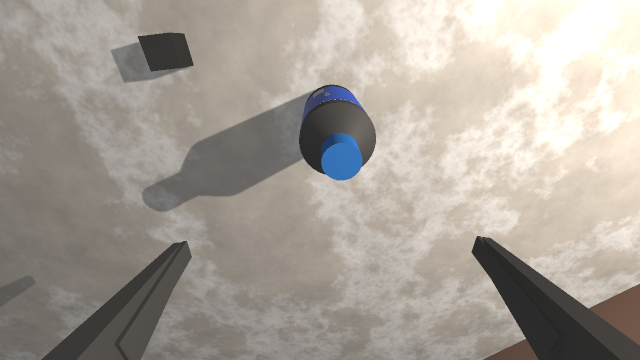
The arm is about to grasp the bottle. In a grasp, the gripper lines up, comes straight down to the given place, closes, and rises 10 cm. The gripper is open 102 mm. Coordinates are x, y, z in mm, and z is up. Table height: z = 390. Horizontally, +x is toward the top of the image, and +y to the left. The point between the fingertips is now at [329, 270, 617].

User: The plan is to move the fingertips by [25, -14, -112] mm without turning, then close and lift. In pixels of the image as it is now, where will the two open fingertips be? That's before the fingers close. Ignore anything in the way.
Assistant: [270, 108] and [417, 106]

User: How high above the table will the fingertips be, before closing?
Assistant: 115 mm

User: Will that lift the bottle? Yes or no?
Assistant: No
